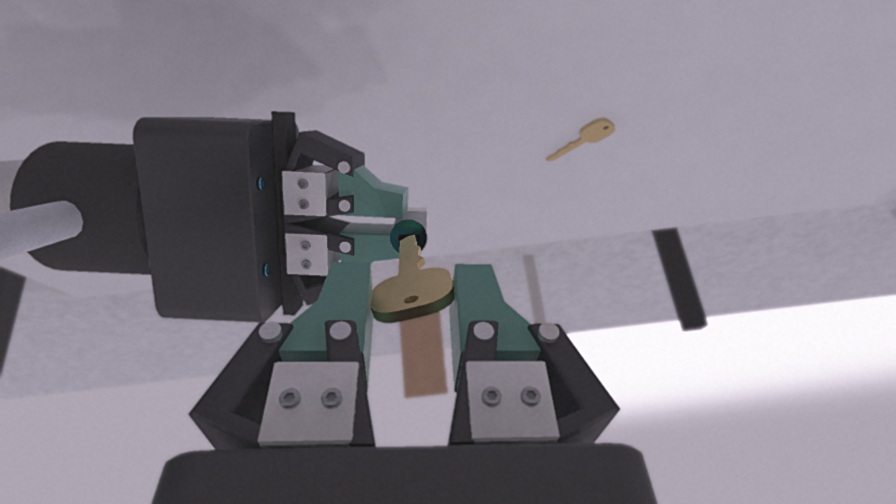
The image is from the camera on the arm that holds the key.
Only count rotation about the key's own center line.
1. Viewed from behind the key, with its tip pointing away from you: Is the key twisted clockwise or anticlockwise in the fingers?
anticlockwise
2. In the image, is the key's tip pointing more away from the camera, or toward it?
away
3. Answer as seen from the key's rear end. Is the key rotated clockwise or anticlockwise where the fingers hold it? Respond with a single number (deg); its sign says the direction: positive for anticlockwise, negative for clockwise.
15.4
